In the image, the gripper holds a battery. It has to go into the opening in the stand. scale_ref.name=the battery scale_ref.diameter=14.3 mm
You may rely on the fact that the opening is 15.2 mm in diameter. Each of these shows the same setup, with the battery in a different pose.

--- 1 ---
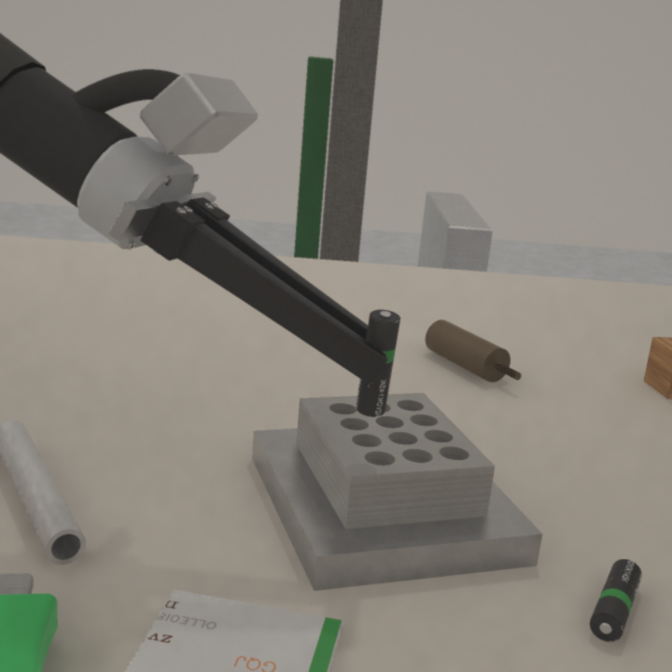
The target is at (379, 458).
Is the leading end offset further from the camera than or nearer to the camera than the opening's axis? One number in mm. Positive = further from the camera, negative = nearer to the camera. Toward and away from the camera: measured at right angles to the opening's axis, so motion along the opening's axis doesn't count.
0.8
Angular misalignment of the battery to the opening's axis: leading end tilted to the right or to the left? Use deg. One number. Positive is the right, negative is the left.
-2.7
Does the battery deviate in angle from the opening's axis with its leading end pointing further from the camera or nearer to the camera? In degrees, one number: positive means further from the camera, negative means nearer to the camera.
7.2
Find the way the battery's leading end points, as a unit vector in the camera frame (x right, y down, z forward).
[-0.12, 0.89, 0.44]
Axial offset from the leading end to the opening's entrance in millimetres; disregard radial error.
24.6 mm

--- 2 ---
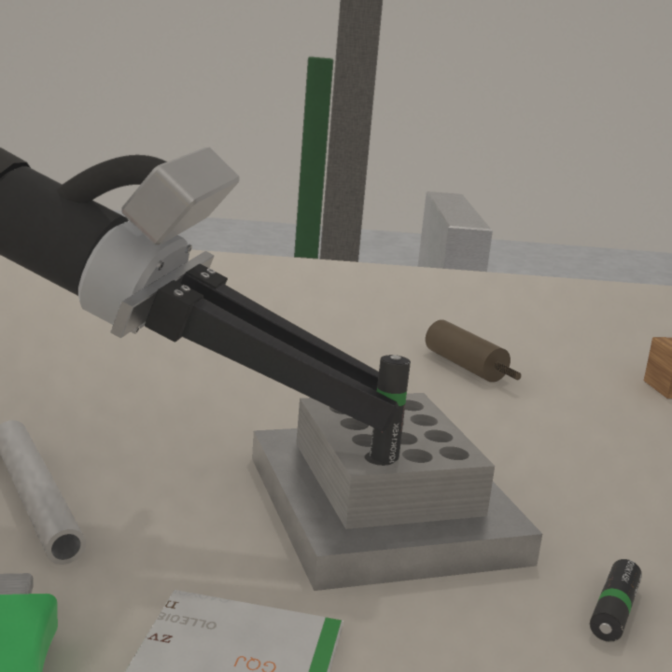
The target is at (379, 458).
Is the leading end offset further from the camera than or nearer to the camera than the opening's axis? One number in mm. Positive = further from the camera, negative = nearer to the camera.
-0.5
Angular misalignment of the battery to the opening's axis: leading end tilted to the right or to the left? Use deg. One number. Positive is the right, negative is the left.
-0.2
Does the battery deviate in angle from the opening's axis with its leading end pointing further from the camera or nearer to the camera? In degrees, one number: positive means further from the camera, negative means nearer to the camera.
-1.8
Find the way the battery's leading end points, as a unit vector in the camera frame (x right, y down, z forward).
[-0.09, 0.95, 0.30]
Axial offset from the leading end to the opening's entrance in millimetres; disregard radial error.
1.3 mm

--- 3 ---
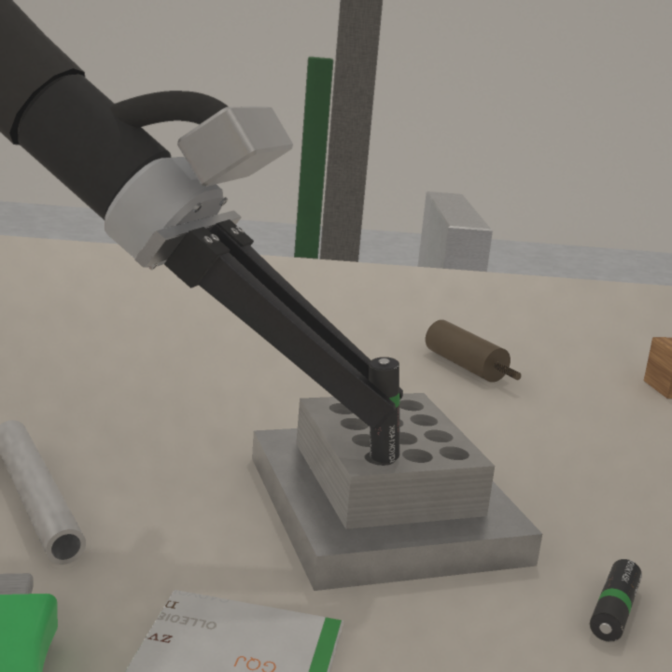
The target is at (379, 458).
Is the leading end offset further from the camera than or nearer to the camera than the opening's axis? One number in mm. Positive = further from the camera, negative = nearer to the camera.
-0.7
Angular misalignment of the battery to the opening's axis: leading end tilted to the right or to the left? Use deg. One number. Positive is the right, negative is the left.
5.9
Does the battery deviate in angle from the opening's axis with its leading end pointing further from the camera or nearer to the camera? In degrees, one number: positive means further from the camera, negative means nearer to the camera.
6.3
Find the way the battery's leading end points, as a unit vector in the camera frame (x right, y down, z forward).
[0.03, 0.91, 0.42]
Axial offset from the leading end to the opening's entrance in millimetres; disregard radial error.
2.1 mm
